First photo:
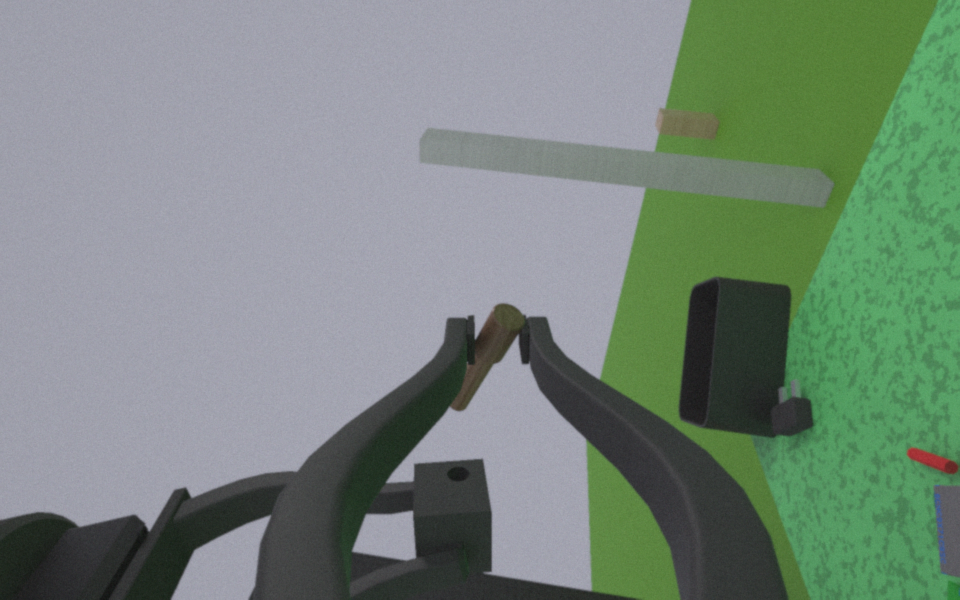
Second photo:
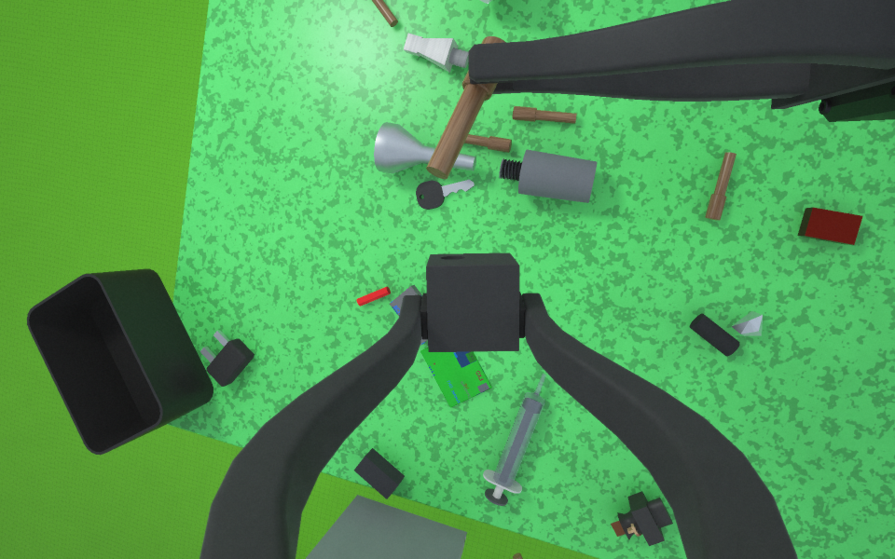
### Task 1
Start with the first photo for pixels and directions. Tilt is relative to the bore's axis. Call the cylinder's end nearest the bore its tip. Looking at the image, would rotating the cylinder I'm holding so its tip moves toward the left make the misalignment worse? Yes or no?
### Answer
Yes
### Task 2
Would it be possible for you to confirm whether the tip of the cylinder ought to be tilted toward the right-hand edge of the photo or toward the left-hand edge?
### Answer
It ought to be tilted toward the right-hand edge.
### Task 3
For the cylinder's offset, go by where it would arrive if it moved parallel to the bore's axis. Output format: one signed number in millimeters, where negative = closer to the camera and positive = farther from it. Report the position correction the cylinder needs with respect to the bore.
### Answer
-5
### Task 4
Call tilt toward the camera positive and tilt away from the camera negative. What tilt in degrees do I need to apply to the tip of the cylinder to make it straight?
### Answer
+26°
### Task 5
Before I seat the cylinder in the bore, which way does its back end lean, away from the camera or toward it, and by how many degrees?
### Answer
Toward the camera, by 26 degrees.
